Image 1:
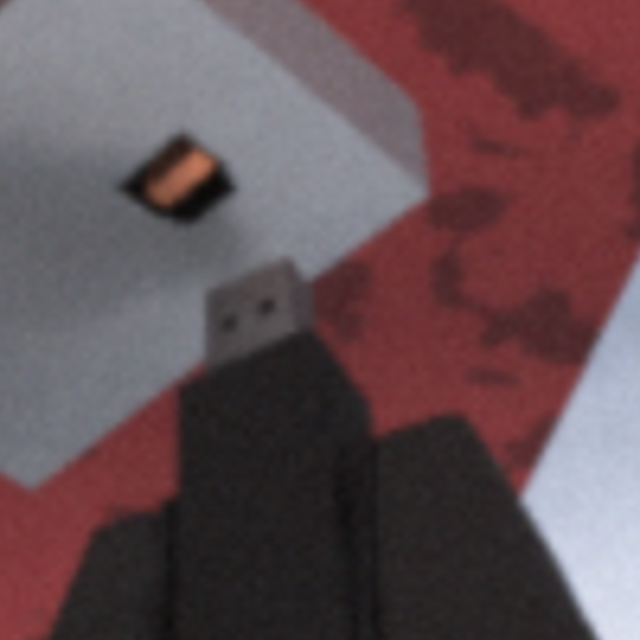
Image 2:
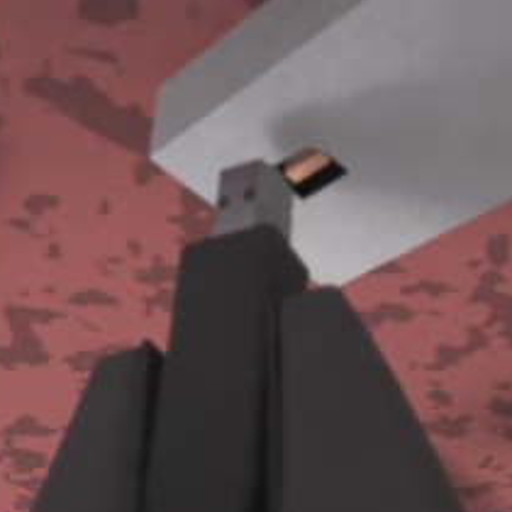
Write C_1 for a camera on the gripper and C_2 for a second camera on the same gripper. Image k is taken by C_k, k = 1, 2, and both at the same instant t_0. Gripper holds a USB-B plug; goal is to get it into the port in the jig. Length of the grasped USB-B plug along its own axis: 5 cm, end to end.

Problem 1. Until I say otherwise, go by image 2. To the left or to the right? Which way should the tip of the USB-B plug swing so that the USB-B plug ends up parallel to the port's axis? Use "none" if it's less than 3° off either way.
none
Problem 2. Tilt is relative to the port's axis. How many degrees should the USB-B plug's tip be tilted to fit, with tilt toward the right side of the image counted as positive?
-2°
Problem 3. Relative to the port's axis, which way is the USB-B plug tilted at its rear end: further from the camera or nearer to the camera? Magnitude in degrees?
Further, 3°
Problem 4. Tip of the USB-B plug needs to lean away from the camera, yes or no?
Yes
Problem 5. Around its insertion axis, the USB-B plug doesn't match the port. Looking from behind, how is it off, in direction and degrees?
Clockwise by 16°
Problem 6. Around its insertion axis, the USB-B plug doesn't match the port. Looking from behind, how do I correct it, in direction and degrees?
Counter-clockwise by 16°
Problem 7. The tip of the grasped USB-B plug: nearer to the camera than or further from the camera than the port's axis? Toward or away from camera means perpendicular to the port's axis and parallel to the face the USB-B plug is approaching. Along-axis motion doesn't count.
Nearer
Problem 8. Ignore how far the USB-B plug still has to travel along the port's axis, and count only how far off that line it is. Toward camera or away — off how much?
7 mm toward the camera.
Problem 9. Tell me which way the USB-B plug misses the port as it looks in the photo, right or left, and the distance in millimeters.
Left, 7 millimeters
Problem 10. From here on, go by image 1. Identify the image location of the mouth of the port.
x=180, y=184
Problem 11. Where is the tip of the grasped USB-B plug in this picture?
x=266, y=300
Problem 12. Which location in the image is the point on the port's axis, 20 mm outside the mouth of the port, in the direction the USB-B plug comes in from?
x=171, y=343
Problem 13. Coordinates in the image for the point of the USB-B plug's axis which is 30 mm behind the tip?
x=286, y=570
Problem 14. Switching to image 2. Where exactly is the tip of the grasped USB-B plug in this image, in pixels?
x=253, y=181
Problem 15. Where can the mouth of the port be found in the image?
x=308, y=171
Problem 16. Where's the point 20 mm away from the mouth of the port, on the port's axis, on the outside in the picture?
x=306, y=287
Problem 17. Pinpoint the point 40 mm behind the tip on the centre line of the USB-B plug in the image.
x=224, y=472
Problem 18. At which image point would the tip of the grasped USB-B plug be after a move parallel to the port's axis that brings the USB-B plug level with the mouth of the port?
x=255, y=134
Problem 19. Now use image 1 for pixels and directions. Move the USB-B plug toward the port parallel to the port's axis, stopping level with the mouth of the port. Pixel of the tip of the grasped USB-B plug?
x=266, y=238
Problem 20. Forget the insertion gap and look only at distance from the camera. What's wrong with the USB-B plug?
Too far from the camera.
